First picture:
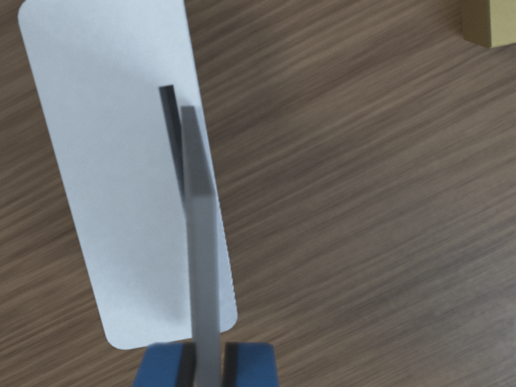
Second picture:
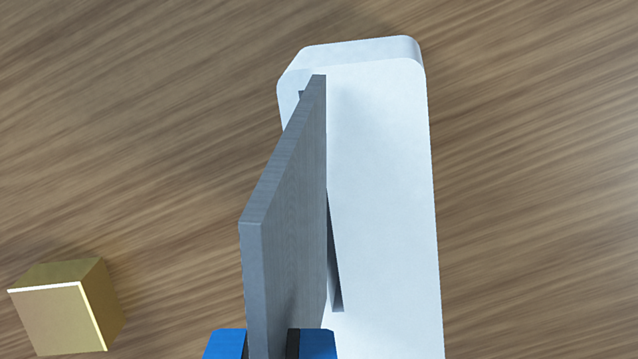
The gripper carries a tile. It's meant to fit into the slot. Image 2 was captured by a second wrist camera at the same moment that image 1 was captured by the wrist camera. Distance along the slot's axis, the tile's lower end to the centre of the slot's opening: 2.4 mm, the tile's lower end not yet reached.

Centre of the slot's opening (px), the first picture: (190, 210)
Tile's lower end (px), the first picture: (193, 232)
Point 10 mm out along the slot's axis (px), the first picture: (191, 226)
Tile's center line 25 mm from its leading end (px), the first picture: (197, 272)
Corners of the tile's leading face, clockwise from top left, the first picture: (180, 105), (194, 105), (204, 343), (192, 344)
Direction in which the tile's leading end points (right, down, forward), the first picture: [-0.14, -0.31, 0.94]
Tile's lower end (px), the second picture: (320, 196)
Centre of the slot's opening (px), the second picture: (323, 209)
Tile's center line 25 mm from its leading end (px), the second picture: (306, 246)
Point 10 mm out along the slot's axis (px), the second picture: (318, 226)
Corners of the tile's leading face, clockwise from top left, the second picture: (312, 73), (326, 74), (327, 297), (315, 296)
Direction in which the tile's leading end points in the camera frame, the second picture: [0.14, -0.46, 0.88]
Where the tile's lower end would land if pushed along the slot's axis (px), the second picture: (321, 192)
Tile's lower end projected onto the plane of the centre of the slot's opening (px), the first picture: (192, 228)
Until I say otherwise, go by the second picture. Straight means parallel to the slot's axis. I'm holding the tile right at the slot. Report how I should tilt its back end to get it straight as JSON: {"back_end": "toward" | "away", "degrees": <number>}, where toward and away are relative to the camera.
{"back_end": "toward", "degrees": 3.9}
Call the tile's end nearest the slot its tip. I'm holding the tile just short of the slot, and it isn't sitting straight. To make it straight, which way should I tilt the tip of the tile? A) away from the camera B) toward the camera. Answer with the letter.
A
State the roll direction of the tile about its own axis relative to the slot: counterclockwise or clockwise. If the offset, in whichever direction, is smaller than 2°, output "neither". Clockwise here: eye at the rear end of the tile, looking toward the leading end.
Clockwise
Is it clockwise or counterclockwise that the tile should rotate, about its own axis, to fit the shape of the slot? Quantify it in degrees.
7.8° counterclockwise
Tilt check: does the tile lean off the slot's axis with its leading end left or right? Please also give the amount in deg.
0.6° right
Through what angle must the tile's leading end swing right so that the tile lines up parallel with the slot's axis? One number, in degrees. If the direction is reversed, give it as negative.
-0.6
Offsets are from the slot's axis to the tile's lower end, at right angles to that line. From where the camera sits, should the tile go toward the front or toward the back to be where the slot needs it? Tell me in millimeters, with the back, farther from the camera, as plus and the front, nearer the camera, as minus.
+5.0 mm
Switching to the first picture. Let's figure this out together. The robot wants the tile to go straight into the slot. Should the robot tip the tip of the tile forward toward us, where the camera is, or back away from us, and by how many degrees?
Forward toward us, 3.7 degrees.
